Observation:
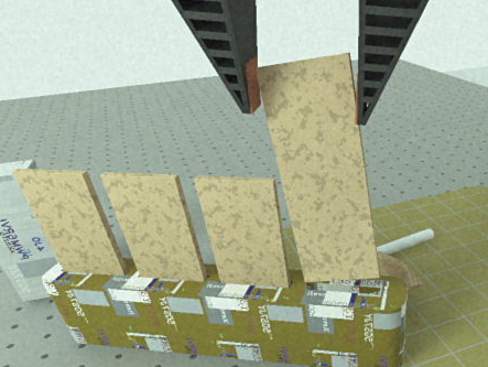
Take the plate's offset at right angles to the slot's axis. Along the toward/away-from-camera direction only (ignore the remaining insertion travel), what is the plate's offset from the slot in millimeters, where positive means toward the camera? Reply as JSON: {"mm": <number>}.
{"mm": 6}
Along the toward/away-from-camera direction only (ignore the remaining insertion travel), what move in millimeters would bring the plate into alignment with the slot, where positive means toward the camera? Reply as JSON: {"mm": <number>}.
{"mm": -6}
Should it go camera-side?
No.
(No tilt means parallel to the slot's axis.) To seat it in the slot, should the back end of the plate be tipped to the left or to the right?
right
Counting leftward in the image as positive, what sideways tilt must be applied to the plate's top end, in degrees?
-6°
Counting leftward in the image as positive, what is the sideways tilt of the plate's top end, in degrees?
6°
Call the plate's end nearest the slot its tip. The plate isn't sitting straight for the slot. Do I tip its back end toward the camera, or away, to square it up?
Toward
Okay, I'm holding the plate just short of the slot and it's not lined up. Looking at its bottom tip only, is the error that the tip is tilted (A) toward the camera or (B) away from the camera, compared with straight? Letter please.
A
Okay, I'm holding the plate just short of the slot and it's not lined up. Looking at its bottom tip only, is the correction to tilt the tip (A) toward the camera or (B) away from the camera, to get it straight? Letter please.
B
